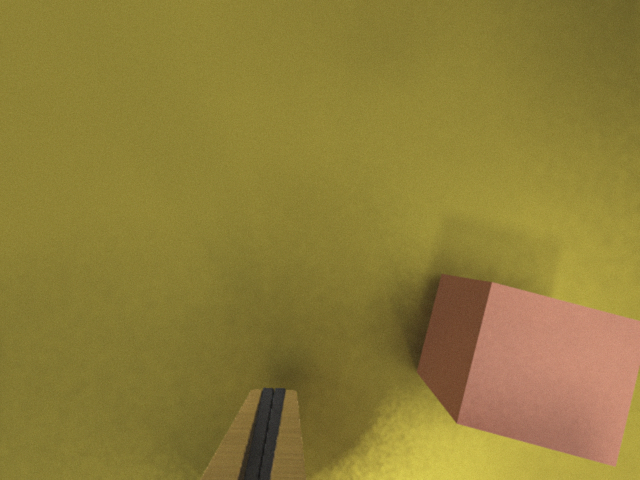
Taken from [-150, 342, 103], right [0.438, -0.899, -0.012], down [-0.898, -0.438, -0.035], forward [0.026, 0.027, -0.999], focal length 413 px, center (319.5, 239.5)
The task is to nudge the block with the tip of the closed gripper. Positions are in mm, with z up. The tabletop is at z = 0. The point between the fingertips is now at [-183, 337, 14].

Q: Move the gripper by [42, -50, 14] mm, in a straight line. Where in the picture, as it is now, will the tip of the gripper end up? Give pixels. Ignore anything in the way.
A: [621, 343]

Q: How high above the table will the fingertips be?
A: 28 mm

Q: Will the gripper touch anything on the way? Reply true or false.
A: true

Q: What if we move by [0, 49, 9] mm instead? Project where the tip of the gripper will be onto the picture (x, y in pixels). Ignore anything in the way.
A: [42, 304]
